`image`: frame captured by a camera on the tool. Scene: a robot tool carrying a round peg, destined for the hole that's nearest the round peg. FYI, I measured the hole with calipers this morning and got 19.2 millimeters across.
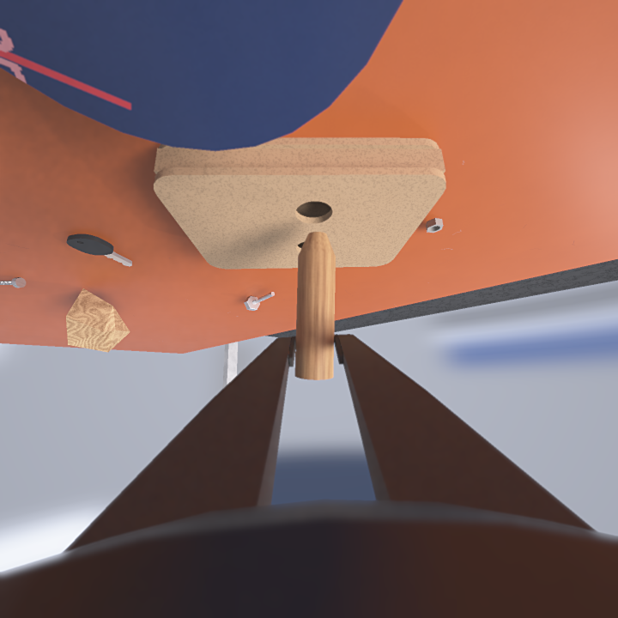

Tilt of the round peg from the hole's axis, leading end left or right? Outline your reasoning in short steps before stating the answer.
Leading end at (317, 234)
50 mm back along its center line: (315, 333)
If it were straight, that would be at (321, 332)
The difference has a component of 7.1 px left
At about 2.1 px/mm, that's 7.1 / 2.1 = 3.4 mm
Its back end leans asin(3.4 / 50) = 4° that way, so its leading end points right
So: Right
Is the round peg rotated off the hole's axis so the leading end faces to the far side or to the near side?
Near side
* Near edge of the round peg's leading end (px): (317, 231)
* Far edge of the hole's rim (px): (314, 223)
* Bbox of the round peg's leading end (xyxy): [308, 231, 326, 237]
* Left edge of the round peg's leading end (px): (308, 234)
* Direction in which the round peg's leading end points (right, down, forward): [0.02, -1.00, 0.05]
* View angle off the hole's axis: 55 deg
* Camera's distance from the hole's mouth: 14.9 cm
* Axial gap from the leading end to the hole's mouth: 12.2 mm
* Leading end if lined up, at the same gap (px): (314, 234)
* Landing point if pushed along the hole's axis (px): (316, 213)
